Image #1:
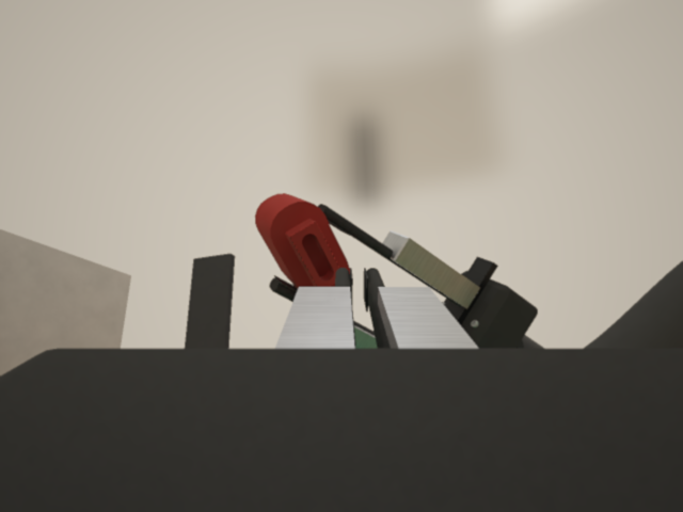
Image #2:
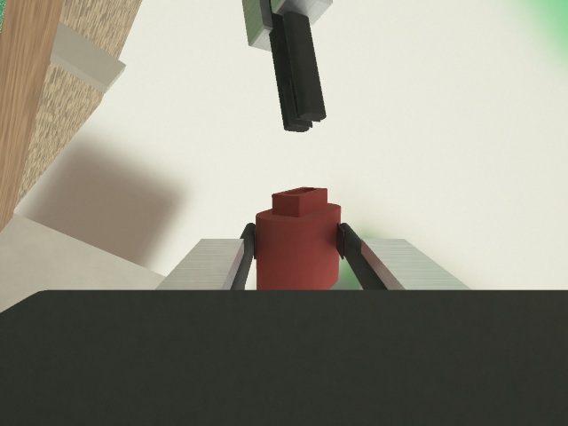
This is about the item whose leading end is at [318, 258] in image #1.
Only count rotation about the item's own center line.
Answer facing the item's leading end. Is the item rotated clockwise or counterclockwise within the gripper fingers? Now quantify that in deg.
clockwise, 29°

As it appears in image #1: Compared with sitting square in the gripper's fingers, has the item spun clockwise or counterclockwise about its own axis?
clockwise

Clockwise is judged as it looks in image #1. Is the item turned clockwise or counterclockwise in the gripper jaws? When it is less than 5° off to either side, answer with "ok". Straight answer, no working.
clockwise

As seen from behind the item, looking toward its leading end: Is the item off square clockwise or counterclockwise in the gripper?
counterclockwise

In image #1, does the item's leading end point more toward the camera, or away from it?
toward
